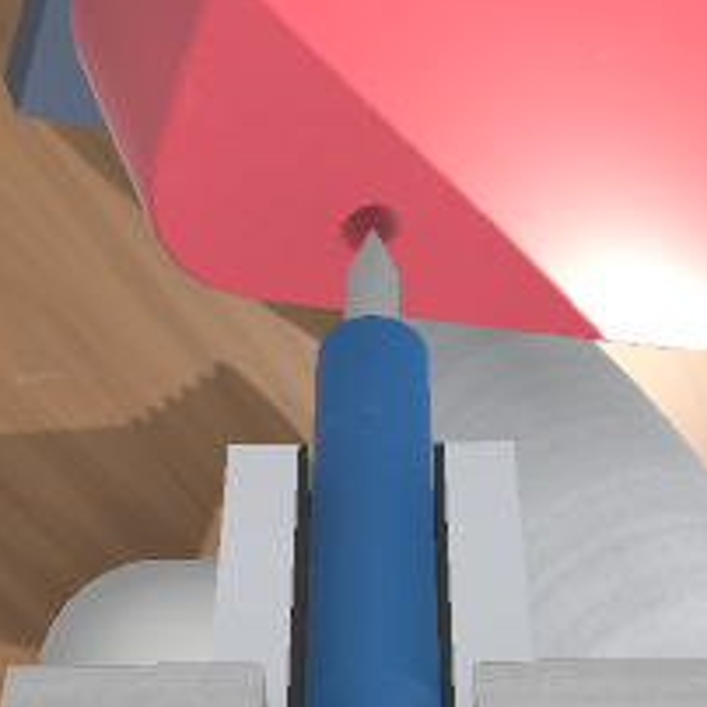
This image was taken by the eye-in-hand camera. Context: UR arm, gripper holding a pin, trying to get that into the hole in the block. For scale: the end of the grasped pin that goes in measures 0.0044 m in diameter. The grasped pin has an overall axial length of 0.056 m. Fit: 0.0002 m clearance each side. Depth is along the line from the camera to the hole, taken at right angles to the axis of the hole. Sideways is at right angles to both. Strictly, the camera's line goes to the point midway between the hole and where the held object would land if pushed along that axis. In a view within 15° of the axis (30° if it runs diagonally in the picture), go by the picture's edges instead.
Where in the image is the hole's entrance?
(369, 232)
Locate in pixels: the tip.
(372, 233)
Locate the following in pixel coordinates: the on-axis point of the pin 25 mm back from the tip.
(372, 422)
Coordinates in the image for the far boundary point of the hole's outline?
(380, 250)
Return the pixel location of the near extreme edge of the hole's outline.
(358, 212)
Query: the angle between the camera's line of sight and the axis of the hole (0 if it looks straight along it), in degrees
39
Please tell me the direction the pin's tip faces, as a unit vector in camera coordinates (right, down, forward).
[0.00, -0.70, 0.72]
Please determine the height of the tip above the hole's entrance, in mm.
0.3
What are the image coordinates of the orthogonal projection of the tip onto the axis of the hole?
(370, 233)
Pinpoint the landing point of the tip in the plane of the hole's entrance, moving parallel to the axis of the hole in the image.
(371, 231)
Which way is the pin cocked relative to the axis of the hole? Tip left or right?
right
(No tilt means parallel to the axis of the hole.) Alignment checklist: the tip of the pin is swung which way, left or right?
right
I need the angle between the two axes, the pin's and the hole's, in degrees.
19
